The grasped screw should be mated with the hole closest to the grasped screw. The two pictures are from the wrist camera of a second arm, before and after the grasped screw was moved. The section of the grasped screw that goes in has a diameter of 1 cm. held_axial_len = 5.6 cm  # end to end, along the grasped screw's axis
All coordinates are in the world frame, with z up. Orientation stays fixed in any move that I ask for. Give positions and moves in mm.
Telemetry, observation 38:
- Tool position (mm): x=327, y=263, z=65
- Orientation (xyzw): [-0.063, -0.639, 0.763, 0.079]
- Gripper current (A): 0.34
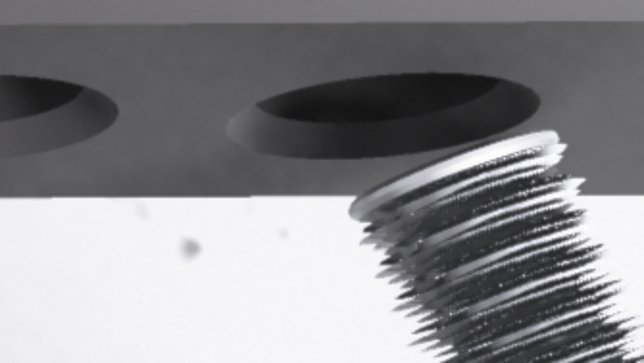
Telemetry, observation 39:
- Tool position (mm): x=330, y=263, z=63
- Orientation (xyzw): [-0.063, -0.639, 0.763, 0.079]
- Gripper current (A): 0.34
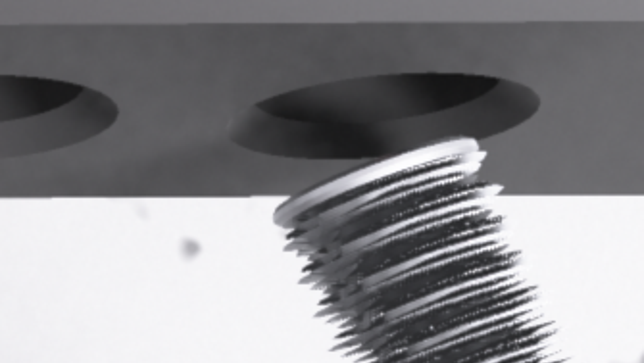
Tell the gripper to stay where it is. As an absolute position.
x=330, y=263, z=63

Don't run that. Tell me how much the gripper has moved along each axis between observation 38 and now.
x=3, y=0, z=-2
